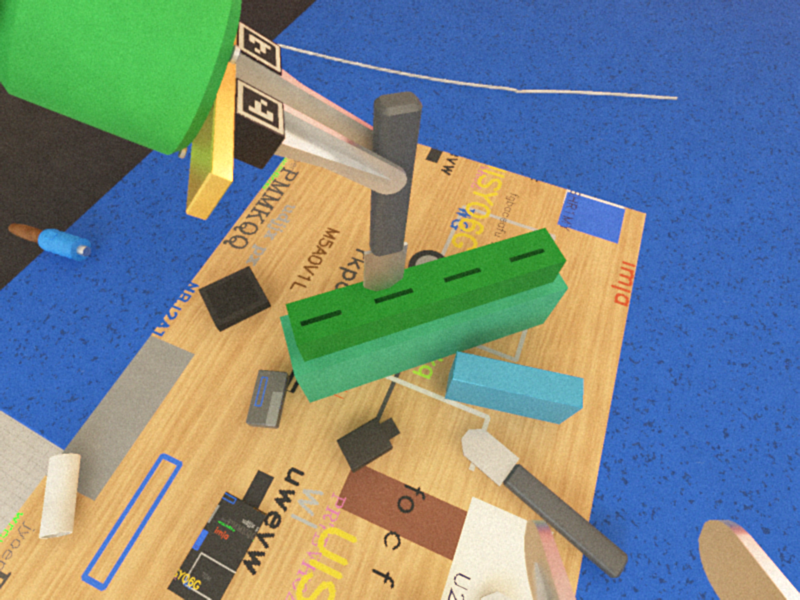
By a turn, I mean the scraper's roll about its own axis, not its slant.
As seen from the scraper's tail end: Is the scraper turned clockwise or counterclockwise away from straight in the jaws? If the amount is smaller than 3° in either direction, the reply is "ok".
Counterclockwise

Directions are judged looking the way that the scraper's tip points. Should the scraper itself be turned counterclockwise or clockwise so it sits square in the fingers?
Clockwise
